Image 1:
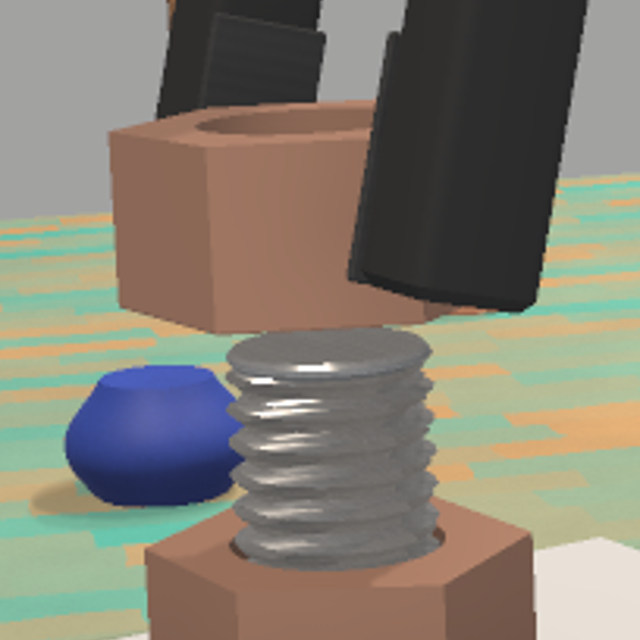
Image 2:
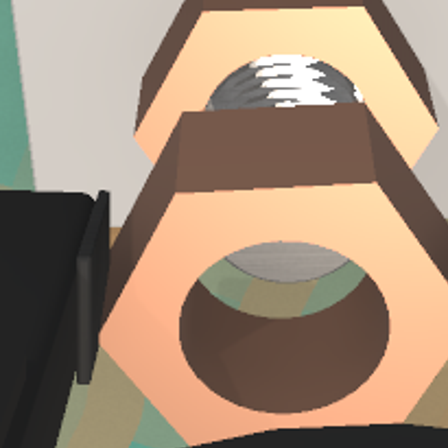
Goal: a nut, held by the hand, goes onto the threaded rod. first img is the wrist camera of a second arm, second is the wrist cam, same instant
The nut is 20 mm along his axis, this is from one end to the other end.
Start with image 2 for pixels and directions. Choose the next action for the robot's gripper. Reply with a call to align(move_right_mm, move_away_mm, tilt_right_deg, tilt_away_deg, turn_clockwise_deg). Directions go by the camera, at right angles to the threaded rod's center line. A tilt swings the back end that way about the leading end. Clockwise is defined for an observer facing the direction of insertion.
align(1.2, -0.7, 0, 0, 0)

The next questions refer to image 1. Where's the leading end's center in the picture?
(313, 298)

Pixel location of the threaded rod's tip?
(327, 344)

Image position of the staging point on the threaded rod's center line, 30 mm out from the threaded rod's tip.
(314, 83)

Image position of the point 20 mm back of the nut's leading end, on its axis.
(304, 124)

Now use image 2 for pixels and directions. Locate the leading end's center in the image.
(281, 239)

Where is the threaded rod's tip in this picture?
(289, 213)

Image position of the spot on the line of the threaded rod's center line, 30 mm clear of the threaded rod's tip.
(295, 346)

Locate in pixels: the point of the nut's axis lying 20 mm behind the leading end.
(284, 328)

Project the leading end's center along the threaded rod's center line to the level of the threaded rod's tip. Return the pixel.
(280, 218)

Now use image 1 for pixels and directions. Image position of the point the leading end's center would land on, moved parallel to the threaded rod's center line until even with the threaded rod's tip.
(316, 344)

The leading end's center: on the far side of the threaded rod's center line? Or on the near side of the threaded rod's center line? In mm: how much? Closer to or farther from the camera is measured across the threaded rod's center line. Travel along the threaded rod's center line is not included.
Far side, 1 mm
